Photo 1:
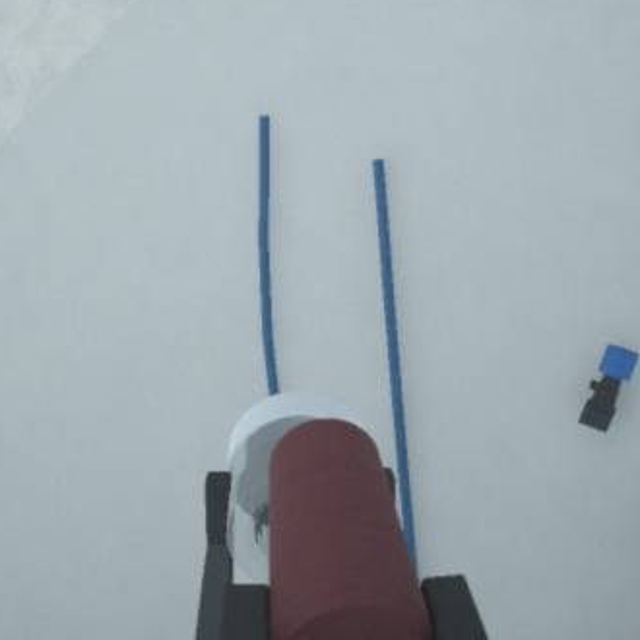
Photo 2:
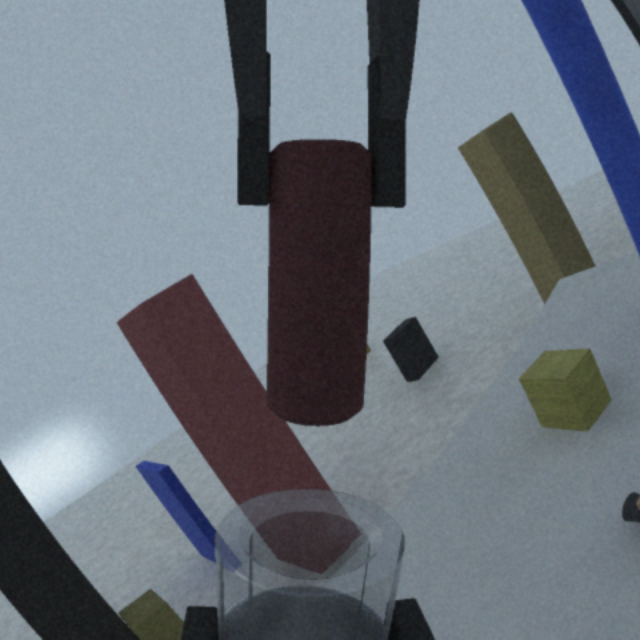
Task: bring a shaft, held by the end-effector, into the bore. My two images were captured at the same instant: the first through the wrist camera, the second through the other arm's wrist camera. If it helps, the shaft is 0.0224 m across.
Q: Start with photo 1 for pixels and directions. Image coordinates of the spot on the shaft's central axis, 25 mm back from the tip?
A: x=333, y=525
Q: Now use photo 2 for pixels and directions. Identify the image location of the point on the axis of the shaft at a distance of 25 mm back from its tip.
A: x=318, y=305
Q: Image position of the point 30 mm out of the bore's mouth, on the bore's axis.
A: x=318, y=392
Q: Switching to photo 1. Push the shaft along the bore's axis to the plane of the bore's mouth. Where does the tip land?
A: x=319, y=431
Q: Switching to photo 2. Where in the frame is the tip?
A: x=314, y=410
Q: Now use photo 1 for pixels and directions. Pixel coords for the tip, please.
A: x=324, y=462
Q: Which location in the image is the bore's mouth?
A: x=304, y=536
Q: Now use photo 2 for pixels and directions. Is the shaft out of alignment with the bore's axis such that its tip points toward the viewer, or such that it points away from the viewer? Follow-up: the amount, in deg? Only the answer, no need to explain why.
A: 0.8 degrees toward
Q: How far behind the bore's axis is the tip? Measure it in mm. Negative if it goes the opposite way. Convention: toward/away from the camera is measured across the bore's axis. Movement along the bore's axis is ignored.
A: 29
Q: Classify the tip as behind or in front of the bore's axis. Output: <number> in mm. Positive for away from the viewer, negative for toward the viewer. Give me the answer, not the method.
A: 29
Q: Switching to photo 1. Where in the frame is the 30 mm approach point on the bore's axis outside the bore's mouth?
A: x=310, y=614
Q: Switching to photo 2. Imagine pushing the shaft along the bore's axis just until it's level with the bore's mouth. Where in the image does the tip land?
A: x=311, y=465
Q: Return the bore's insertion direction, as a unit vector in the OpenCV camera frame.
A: [-0.01, 1.00, 0.07]
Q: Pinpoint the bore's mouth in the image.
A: x=310, y=534
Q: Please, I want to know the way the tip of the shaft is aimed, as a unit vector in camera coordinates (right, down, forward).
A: [-0.01, 1.00, 0.05]
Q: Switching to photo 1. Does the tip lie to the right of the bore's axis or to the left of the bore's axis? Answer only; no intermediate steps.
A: right
